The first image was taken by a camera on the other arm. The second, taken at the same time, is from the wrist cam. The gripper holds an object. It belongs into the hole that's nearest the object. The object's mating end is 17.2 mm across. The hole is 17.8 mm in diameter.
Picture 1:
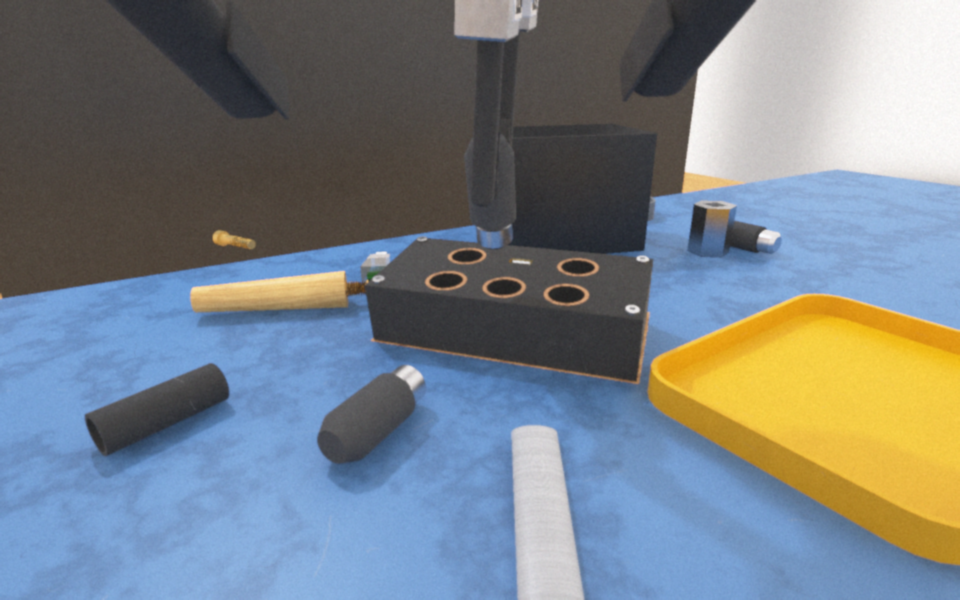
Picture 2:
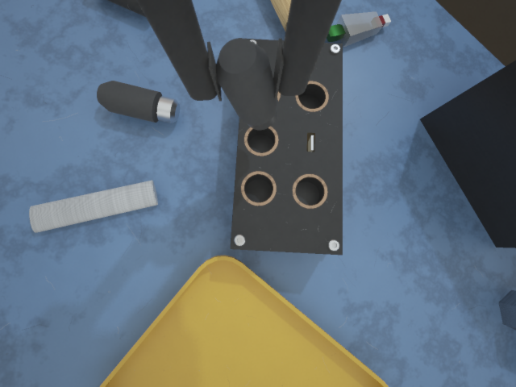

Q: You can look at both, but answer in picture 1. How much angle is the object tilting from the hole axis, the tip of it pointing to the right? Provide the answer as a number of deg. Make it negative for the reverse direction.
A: 1
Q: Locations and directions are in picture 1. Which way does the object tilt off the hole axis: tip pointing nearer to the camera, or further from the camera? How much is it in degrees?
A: Further, 11°
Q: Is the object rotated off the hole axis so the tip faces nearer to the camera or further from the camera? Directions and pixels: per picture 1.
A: Further
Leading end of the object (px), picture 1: x=494, y=242
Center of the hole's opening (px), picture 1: x=504, y=287
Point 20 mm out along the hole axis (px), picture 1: x=503, y=250
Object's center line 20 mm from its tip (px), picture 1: x=492, y=206
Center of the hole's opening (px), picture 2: x=261, y=139
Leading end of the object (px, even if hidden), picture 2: x=261, y=116
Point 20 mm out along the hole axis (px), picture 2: x=261, y=126
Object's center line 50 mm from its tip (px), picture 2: x=238, y=59
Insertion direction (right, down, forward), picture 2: [-0.01, 0.17, 0.99]
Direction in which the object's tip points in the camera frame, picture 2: [0.17, 0.14, 0.97]
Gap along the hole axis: 24.0 mm
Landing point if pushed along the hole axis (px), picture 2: x=260, y=133
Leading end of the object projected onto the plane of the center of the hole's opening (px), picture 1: x=496, y=286
